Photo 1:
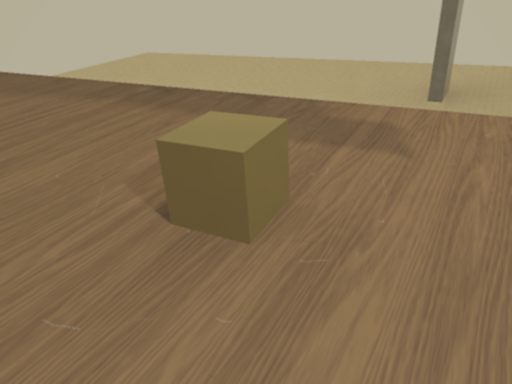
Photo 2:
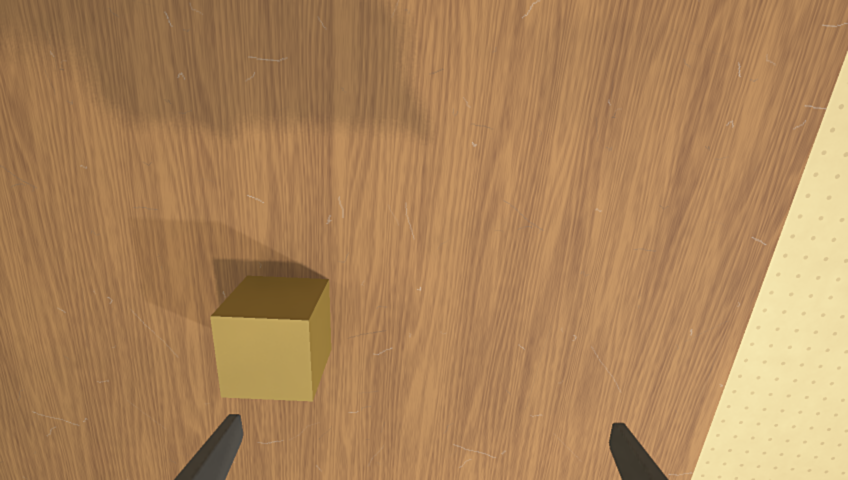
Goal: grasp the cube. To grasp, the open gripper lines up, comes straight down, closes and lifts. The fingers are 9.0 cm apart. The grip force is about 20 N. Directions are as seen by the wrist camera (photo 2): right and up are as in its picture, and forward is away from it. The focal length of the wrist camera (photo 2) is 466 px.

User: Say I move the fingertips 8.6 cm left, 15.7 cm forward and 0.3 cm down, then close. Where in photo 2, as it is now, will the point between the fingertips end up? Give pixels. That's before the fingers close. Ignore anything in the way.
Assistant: (276, 324)

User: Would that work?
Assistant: Yes
